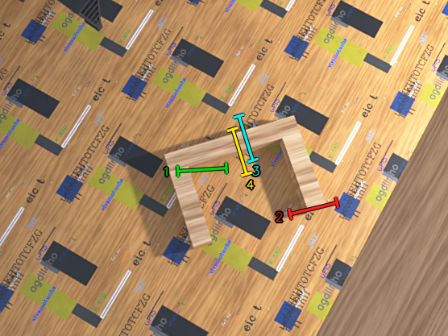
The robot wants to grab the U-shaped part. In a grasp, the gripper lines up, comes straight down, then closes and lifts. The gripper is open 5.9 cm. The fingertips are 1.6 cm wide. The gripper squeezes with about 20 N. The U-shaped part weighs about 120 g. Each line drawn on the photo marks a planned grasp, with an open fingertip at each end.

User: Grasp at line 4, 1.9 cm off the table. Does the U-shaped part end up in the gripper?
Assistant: Yes.
